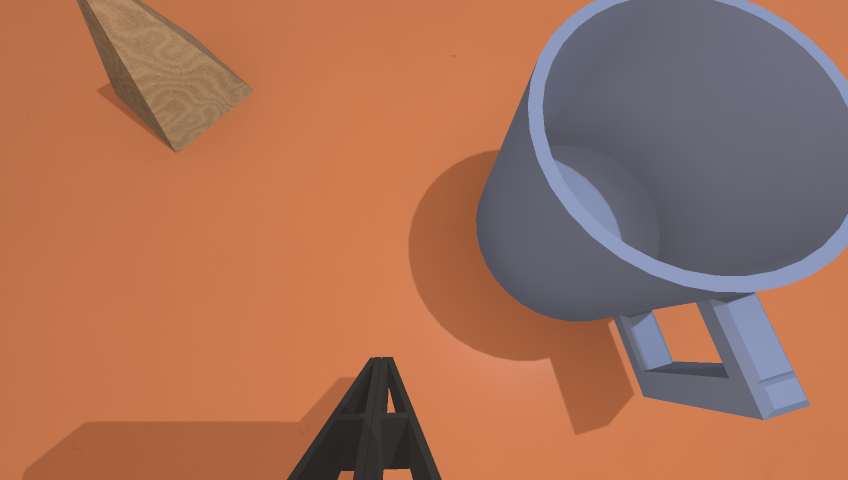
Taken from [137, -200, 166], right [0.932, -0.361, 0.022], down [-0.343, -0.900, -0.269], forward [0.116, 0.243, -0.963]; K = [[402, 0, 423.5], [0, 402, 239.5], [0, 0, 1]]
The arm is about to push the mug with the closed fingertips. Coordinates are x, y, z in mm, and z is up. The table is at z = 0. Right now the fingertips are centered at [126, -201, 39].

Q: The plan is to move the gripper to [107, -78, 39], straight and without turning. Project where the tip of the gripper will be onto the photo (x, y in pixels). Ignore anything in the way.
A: [220, 63]

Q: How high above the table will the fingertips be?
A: 39 mm

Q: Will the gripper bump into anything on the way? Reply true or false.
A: false
